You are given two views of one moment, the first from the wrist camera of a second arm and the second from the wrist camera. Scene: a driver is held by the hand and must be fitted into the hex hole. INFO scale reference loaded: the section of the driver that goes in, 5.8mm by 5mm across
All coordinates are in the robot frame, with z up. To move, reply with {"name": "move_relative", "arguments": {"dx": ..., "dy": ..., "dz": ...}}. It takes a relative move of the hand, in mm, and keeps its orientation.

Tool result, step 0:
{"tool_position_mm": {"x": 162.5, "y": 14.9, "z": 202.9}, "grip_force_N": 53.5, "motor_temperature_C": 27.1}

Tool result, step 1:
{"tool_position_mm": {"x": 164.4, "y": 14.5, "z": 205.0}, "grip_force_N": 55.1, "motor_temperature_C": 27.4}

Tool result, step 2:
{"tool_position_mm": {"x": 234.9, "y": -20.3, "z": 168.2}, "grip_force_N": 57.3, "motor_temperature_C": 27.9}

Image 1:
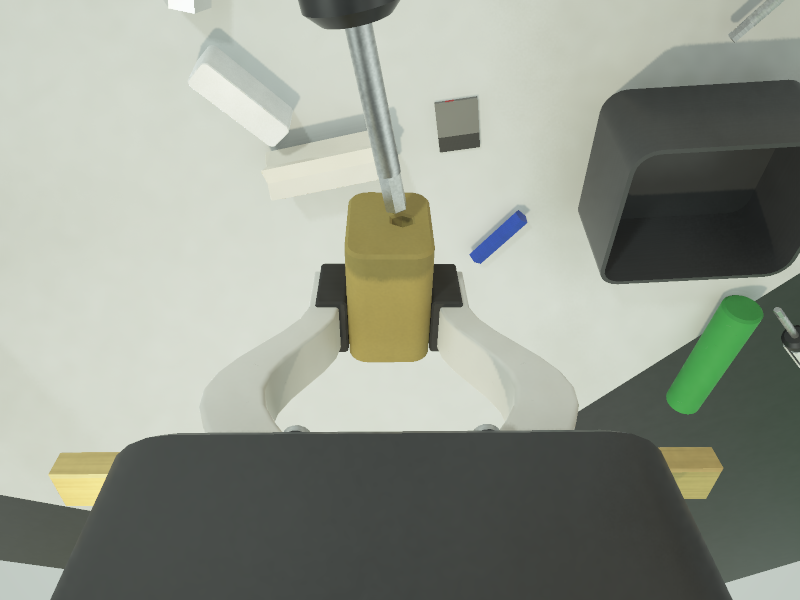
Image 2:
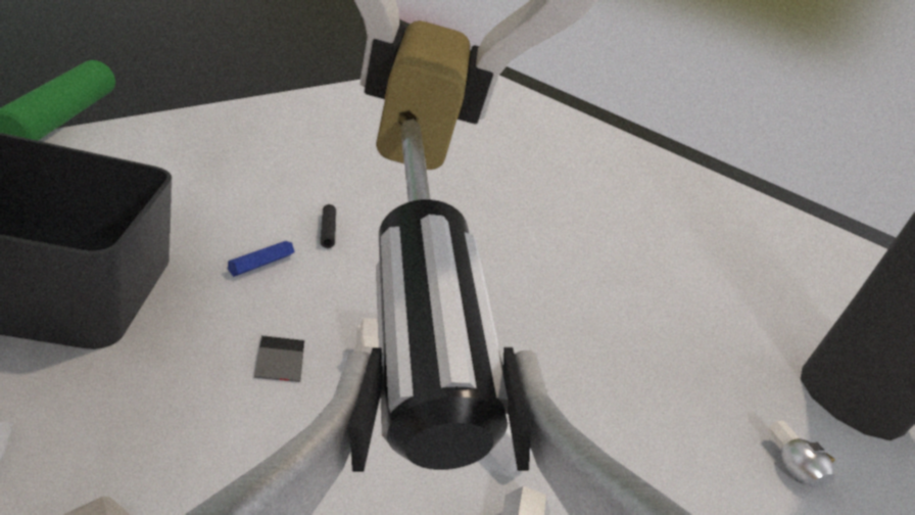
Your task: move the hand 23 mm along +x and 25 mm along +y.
{"name": "move_relative", "arguments": {"dx": 23.0, "dy": 25.0, "dz": 0.0}}
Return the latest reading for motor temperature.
27.9 C
